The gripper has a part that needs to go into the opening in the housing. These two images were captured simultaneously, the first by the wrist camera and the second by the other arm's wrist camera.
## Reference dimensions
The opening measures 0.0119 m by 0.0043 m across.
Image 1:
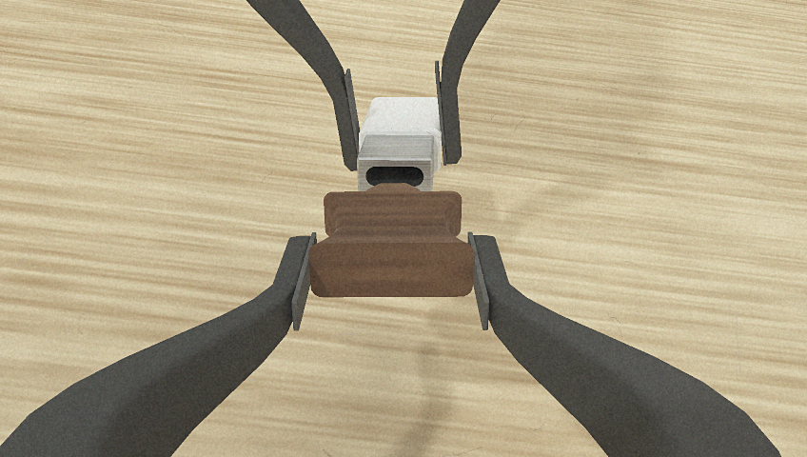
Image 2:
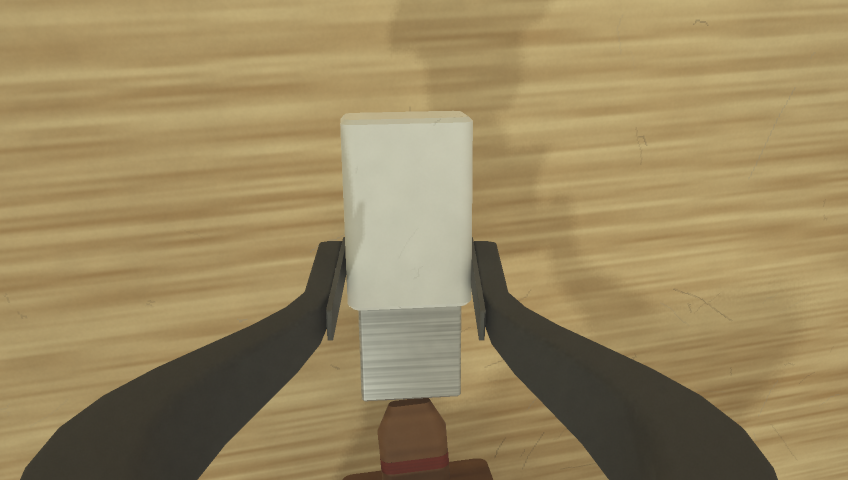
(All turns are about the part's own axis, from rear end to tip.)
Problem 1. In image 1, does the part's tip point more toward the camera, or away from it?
away
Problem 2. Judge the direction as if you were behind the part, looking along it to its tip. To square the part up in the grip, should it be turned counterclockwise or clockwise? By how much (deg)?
0°
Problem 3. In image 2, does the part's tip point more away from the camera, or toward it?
toward
